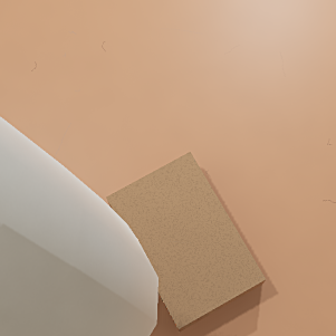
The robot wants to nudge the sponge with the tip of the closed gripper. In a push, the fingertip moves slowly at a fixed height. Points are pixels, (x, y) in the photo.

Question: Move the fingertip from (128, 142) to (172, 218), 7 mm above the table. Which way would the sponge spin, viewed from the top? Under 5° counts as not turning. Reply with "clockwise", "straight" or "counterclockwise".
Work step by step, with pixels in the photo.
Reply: In the photo, it goes mostly down.
The center of mass is at (184, 241).
The push's line passes through the center of mass.
Pushing down, through the center of mass, slides it with almost no turn.
Answer: straight
